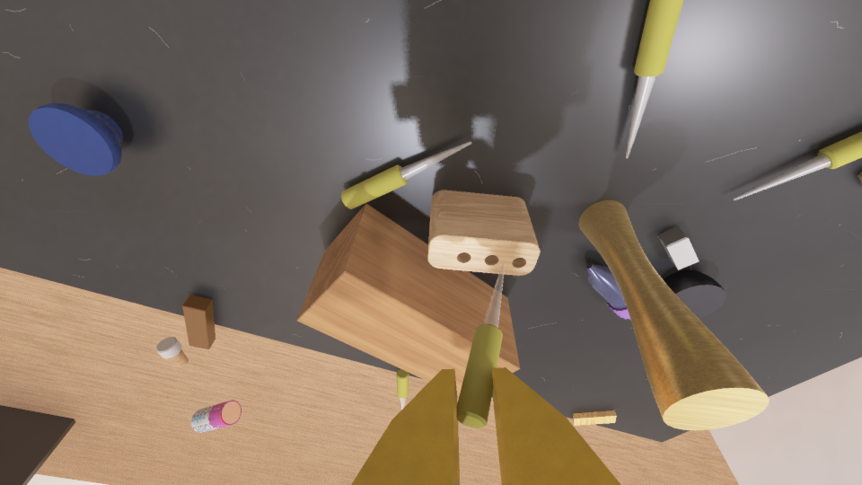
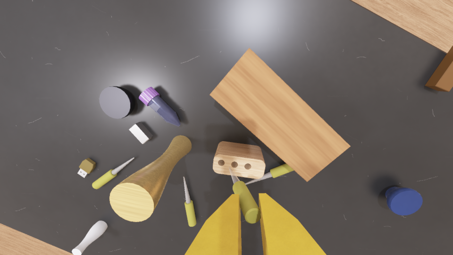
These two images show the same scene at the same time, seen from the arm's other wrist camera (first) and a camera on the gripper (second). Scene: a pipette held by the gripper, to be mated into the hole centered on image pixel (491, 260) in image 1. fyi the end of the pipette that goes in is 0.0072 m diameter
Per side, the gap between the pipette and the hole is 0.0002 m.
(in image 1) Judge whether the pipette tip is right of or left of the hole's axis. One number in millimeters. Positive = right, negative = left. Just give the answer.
+5.9
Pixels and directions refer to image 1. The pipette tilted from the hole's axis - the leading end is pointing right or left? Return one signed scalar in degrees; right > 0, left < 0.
+15.6
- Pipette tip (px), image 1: (503, 264)
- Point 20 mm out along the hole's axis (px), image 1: (495, 287)
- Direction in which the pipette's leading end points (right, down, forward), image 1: [0.29, -0.66, 0.69]
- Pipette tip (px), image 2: (229, 166)
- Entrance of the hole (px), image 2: (234, 164)
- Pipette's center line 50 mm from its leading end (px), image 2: (241, 191)
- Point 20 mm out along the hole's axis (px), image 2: (233, 173)
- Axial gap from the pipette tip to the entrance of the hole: 4.1 mm
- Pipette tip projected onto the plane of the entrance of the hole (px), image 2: (229, 165)
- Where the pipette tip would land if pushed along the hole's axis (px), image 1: (502, 259)
